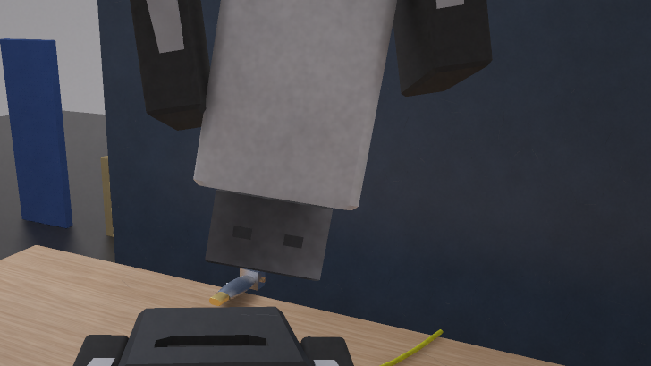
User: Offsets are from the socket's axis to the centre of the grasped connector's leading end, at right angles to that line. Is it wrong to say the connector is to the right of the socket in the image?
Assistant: No
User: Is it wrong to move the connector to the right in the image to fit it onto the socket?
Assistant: Yes
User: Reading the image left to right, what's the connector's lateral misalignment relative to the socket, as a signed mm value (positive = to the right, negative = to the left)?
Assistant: +6 mm
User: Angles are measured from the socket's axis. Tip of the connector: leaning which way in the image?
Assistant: Left
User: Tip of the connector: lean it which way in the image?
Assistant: Right
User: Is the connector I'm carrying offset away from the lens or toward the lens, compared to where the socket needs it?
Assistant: It's offset toward the lens.
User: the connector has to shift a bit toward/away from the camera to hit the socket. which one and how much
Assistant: away, 1 mm
